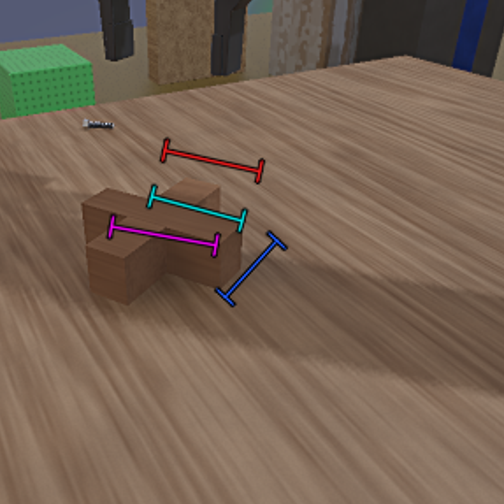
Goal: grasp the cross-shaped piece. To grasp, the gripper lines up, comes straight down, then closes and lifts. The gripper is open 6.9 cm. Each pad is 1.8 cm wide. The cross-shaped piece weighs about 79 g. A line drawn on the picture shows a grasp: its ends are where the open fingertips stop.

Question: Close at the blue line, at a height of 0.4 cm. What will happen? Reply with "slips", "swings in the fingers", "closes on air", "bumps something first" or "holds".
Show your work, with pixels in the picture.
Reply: Open fingertips: [225, 297] and [276, 240]
Way in: clear.
The fingers overlap it by 2.5 cm from their tips.
They meet a corner or a slope.
That's too steep for friction to hold.
Answer: slips
